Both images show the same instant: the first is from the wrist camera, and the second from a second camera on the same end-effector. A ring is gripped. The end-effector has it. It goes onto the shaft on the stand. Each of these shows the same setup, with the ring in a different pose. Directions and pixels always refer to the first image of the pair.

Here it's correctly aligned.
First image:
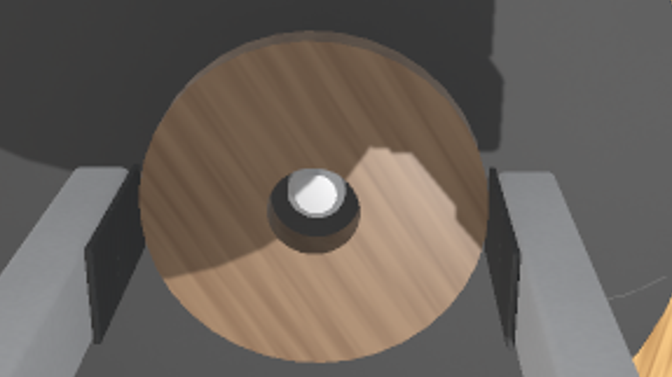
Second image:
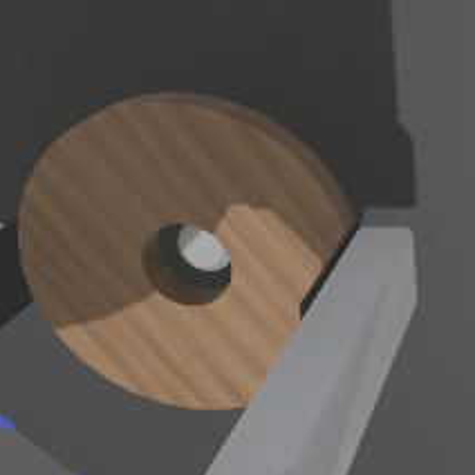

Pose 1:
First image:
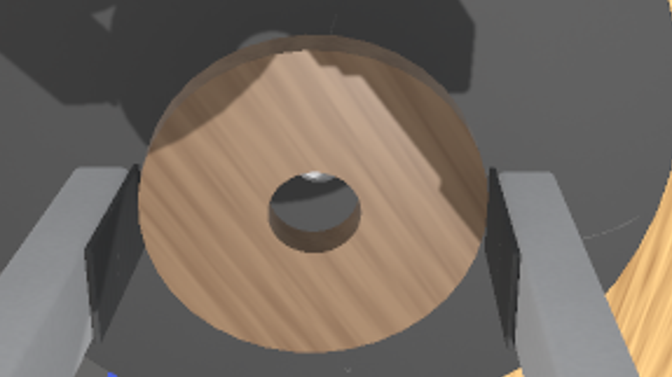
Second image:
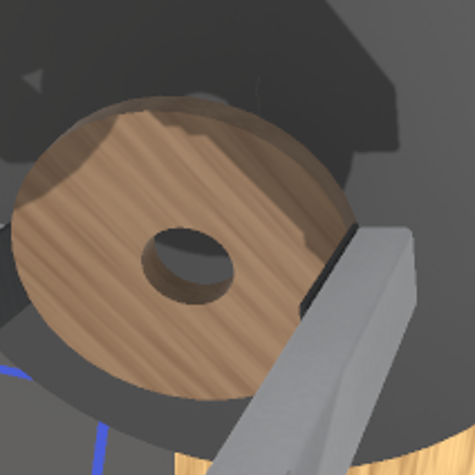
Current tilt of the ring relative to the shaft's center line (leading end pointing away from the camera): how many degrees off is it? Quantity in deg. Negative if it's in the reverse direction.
0
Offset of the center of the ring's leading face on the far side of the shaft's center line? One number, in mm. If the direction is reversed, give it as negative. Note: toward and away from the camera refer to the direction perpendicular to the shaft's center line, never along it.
0.4
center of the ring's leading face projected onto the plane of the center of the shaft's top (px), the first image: (313, 163)
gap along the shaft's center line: 8.8 mm
